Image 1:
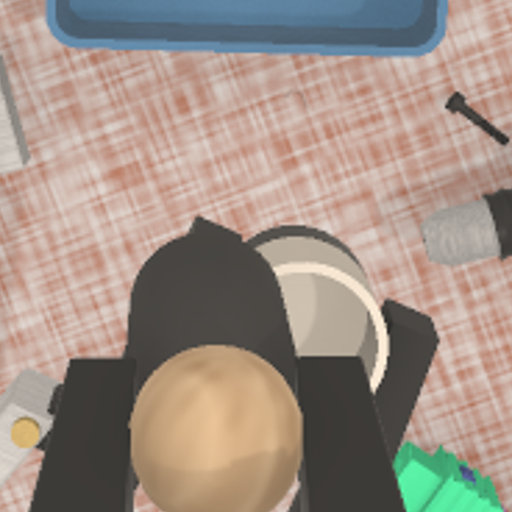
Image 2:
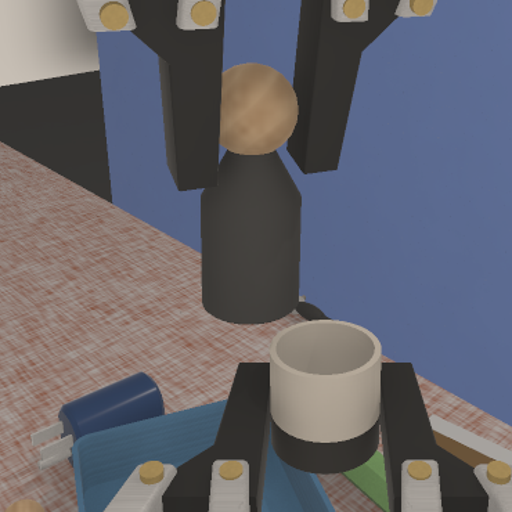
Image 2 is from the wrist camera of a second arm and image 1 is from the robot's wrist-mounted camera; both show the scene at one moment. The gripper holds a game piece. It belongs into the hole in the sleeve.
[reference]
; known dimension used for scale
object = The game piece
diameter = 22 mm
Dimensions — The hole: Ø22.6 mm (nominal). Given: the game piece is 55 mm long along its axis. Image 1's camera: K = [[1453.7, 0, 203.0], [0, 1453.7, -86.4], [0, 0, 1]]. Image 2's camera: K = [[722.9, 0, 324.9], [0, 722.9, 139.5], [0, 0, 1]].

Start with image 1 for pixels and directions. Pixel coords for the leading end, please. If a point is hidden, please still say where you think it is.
(206, 306)
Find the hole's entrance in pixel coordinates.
(303, 346)
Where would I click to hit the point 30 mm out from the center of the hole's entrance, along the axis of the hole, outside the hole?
(319, 421)
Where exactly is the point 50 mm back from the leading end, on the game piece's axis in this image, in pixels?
(217, 455)
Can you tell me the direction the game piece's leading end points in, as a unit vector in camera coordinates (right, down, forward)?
[-0.02, -0.06, 1.00]
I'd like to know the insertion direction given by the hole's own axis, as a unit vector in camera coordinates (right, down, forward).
[0.00, -0.02, 1.00]
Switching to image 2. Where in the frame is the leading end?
(250, 301)
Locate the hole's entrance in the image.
(325, 347)
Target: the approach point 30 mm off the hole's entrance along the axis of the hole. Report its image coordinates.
(325, 223)
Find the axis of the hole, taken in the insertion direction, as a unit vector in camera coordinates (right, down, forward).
[0.00, 0.97, 0.25]
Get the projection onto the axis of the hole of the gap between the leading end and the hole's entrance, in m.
0.0103 m
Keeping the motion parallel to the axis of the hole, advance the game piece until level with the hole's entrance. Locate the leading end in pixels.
(251, 341)
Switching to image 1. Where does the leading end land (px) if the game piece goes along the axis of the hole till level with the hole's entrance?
(206, 286)
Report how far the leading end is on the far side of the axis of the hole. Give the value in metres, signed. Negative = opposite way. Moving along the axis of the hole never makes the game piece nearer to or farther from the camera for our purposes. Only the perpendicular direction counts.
-0.0108
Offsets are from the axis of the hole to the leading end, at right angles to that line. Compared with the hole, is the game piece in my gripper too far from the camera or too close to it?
It's too close to the camera.
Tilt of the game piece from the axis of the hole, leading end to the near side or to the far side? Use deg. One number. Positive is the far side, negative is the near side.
-2
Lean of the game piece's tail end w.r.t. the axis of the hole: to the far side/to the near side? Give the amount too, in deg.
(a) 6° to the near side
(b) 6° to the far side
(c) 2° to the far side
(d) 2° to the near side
c
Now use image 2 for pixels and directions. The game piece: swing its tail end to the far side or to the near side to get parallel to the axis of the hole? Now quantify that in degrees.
far side, 1°
